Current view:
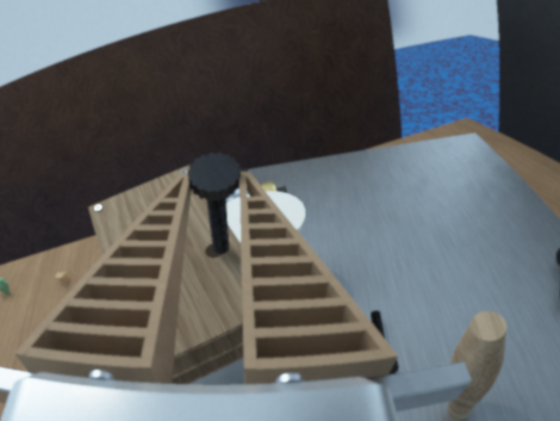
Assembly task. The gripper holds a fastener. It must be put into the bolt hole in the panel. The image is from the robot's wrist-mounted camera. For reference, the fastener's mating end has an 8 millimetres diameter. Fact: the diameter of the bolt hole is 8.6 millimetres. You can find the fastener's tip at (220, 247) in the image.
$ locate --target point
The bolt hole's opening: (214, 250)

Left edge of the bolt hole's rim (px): (205, 252)
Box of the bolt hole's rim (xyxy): [205, 243, 223, 257]
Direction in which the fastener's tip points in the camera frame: [0.00, 0.65, 0.76]
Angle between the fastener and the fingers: 74 degrees
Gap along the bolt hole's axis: 2 mm
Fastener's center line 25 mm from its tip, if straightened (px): (212, 211)
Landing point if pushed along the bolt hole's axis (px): (221, 249)
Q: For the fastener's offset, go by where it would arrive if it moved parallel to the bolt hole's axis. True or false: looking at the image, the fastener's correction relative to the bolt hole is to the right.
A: False
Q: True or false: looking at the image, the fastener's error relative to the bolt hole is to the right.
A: True
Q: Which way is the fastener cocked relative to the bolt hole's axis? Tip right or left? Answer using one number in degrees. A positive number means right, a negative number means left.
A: -4
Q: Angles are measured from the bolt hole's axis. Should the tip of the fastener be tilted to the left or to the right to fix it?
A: The tip should be tilted to the right.
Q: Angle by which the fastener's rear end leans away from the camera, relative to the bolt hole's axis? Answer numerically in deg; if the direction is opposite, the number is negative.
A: -6
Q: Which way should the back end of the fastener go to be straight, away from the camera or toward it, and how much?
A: Away from the camera, 6 degrees.
